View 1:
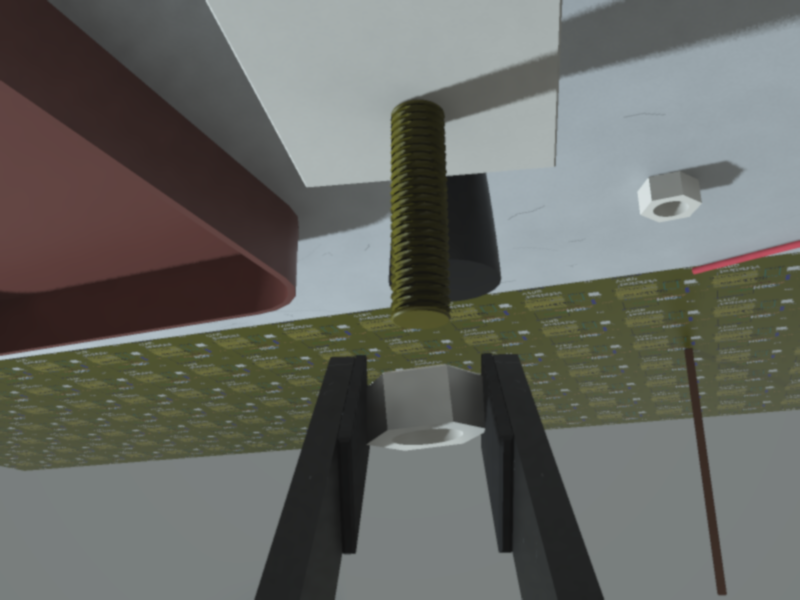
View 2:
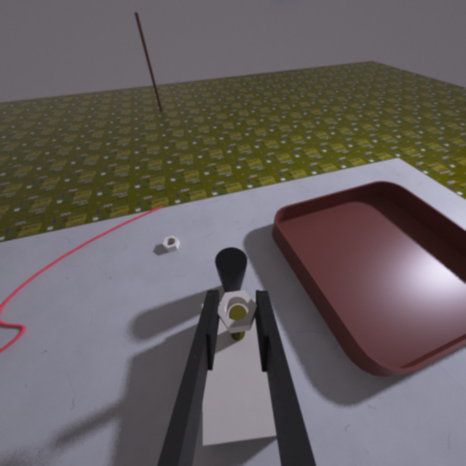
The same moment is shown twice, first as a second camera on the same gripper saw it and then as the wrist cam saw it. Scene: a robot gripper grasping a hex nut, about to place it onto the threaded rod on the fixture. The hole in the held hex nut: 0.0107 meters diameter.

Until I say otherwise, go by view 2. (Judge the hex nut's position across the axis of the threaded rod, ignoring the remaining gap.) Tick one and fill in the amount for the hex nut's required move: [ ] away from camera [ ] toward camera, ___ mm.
Away from camera, 4.4 mm
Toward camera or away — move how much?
4.4 mm away from the camera.
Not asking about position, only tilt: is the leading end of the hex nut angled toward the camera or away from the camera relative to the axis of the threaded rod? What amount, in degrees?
away, 0.3 degrees
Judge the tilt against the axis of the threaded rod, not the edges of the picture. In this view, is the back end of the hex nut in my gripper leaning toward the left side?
Yes
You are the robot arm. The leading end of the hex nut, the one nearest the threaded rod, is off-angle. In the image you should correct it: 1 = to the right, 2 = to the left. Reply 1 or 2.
2
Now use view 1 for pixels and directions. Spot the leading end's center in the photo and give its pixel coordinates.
(421, 381)
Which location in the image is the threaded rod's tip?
(420, 320)
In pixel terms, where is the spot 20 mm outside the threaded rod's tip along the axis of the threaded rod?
(422, 443)
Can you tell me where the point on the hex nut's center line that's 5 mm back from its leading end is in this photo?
(425, 414)
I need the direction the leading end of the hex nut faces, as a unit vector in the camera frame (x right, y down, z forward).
[-0.09, -0.93, 0.36]
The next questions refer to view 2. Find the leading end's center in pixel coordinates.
(238, 314)
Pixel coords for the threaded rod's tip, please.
(238, 313)
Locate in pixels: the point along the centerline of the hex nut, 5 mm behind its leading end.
(237, 310)
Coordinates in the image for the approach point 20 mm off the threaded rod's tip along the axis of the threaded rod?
(238, 298)
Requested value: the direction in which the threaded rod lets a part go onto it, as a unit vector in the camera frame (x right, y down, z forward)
[0.02, 0.64, 0.77]
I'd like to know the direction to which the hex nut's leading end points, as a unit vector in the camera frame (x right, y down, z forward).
[0.11, 0.63, 0.77]
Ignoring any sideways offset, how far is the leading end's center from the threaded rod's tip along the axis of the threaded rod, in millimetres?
11.5 mm
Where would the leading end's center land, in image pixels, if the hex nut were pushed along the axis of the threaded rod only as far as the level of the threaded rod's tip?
(238, 321)
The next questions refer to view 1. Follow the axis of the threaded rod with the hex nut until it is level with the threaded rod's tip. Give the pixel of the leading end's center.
(420, 310)
